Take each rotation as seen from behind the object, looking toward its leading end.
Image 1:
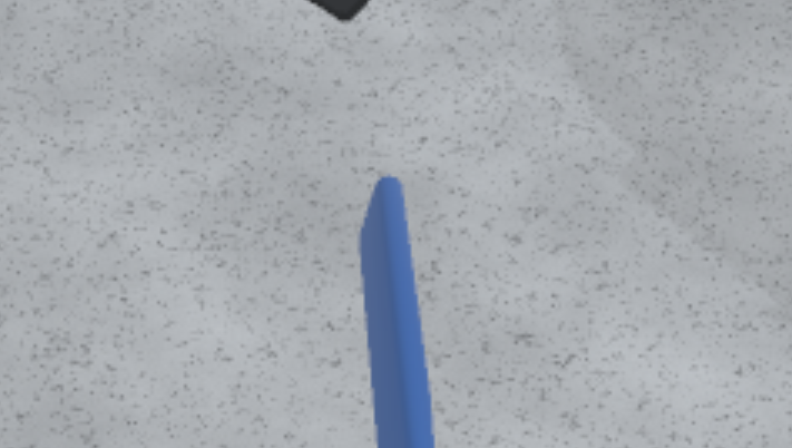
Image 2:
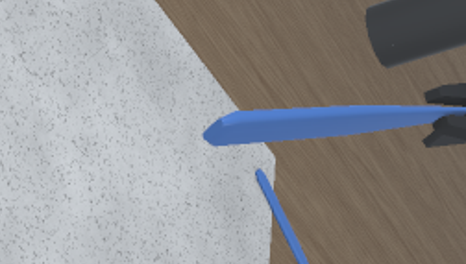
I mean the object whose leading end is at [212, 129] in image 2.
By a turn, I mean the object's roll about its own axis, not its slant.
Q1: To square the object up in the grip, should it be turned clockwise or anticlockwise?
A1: anticlockwise
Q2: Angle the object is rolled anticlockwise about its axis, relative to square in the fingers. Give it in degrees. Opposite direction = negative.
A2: -17.9
